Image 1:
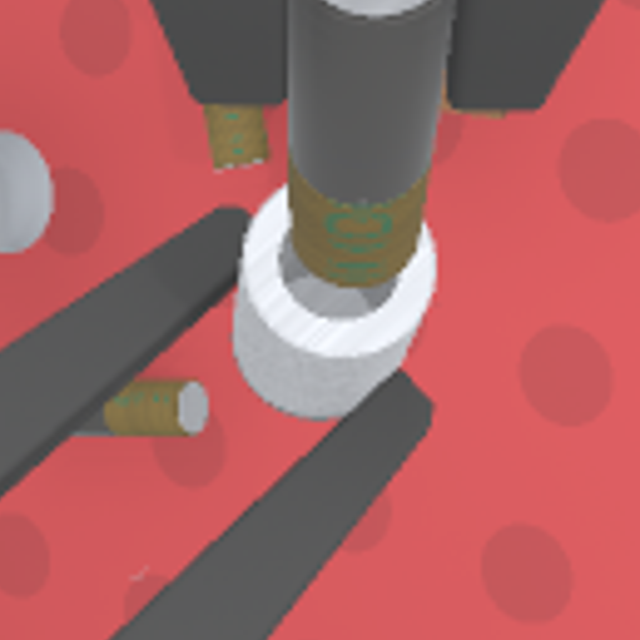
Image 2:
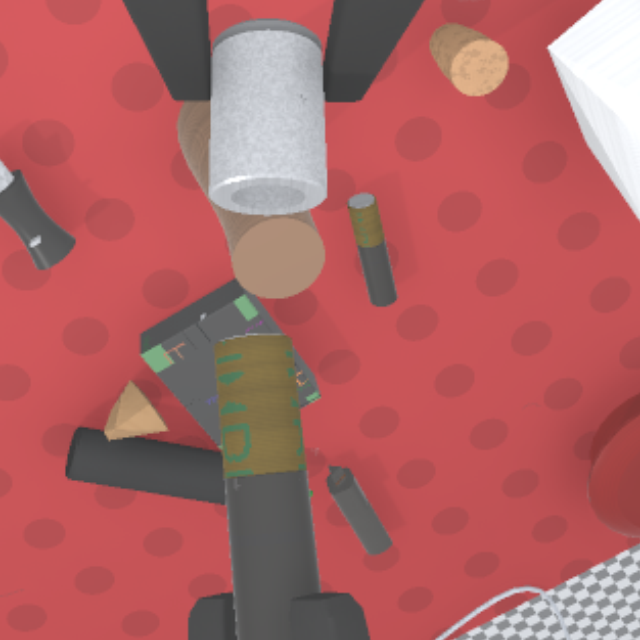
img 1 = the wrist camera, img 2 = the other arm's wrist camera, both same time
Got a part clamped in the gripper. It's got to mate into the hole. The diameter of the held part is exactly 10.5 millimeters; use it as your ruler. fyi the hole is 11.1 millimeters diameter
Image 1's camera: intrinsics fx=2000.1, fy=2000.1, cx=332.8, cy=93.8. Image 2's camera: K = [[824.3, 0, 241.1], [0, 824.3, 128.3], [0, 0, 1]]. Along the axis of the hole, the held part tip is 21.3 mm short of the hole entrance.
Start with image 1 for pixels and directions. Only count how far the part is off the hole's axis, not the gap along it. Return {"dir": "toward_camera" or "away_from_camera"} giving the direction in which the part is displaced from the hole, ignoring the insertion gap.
{"dir": "toward_camera"}
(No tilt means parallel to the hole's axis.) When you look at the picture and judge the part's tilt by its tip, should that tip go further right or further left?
The tip should go further left.
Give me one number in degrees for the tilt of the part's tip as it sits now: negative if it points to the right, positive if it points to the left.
-5°
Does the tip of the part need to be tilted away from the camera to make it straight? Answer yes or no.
yes
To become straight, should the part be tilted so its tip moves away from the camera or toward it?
It should be tilted so its tip moves away from the camera.
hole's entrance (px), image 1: (340, 261)
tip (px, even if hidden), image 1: (355, 228)
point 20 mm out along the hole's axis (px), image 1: (362, 186)
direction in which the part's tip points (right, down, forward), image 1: [-0.02, 0.44, 0.90]
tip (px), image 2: (252, 340)
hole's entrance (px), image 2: (268, 197)
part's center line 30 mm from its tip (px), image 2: (277, 594)
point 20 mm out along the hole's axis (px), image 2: (269, 334)
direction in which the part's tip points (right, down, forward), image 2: [-0.09, -0.91, 0.40]
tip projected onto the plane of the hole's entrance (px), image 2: (252, 190)
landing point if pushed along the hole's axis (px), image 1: (332, 303)
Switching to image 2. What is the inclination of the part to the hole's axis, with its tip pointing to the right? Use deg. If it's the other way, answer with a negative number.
-6
